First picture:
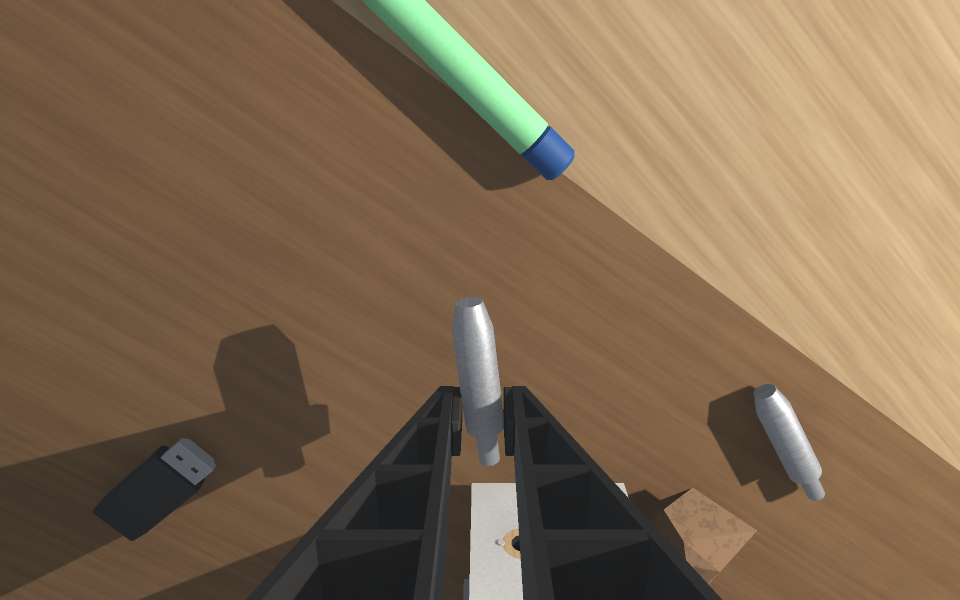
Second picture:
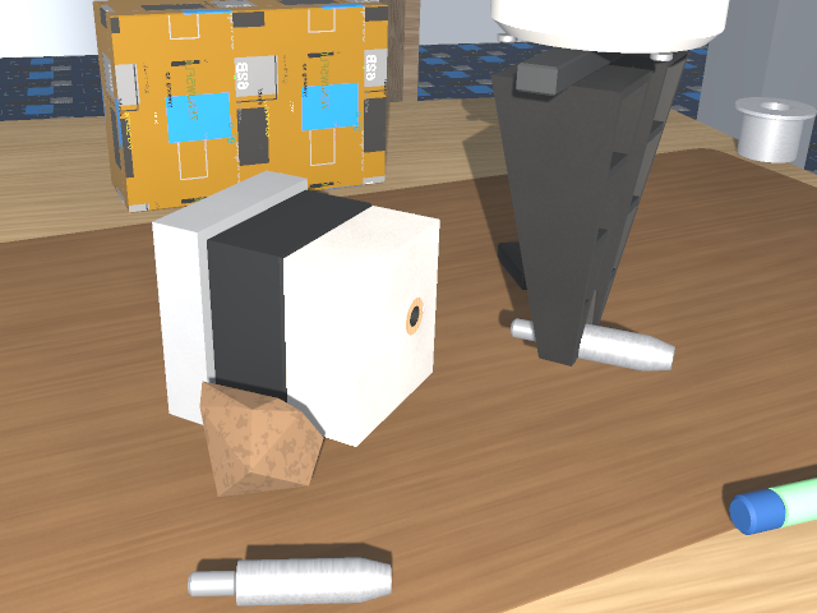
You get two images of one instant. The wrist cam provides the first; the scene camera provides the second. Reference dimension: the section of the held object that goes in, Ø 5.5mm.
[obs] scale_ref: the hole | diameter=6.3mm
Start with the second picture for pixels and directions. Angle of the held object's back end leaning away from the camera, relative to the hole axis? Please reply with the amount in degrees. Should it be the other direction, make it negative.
6
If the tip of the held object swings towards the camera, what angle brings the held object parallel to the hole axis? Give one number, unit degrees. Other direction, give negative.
-6
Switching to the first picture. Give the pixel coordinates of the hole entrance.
(522,543)
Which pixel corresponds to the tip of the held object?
(489,461)
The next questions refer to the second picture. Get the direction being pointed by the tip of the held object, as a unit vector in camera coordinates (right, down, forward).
[-0.93, -0.18, 0.30]
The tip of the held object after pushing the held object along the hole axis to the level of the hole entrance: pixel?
(428,306)
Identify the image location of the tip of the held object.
(512,327)
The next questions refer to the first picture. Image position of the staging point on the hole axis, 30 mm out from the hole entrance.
(525,453)
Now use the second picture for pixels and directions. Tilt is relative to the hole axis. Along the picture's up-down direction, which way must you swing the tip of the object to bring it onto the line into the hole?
Upward
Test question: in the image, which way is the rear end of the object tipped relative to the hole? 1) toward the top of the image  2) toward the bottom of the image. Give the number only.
1
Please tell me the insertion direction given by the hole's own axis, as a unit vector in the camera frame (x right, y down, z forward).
[-0.89, -0.22, 0.40]
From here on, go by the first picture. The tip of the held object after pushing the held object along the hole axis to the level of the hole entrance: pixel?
(489,541)
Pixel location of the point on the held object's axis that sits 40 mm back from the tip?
(471,324)
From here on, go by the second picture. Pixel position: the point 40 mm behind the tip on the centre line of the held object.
(651,354)
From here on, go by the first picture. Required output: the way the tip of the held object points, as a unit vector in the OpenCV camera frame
[0.11, 0.92, 0.37]
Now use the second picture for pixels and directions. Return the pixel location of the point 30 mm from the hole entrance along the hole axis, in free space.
(510,340)
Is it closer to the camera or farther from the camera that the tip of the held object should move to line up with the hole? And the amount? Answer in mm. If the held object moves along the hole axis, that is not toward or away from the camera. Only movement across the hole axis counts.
Closer, 8.4 mm
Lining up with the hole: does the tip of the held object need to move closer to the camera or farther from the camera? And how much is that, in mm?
Closer, 8.4 mm
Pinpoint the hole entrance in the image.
(414,316)
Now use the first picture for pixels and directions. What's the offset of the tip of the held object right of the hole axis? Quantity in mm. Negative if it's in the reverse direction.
-9.3
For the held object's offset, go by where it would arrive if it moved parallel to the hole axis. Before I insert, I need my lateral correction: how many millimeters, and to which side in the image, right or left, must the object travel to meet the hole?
9.3 mm, right
